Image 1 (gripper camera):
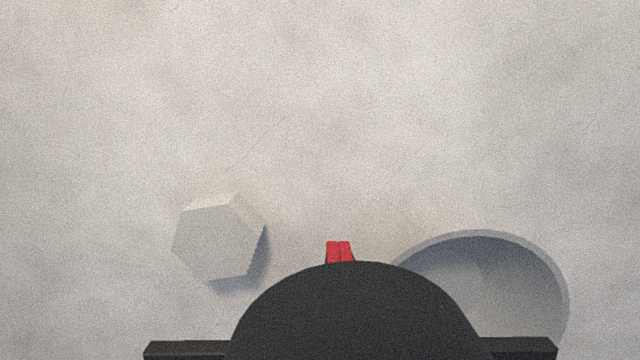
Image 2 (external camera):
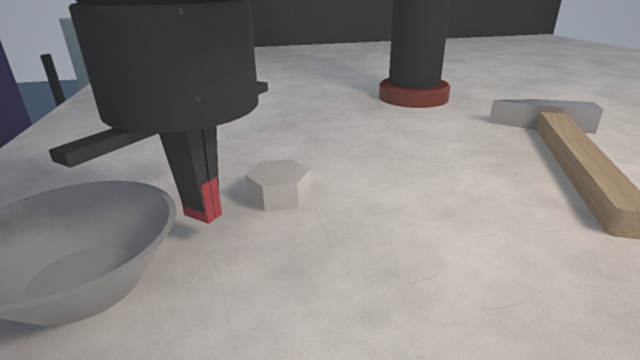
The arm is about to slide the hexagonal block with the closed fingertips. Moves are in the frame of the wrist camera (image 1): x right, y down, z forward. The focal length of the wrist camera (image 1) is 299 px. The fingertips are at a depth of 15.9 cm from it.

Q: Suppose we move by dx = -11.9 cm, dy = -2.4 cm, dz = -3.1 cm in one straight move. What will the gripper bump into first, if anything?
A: Nothing

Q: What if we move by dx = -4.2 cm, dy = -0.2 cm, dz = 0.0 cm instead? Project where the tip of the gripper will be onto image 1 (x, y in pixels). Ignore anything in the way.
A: (259, 254)
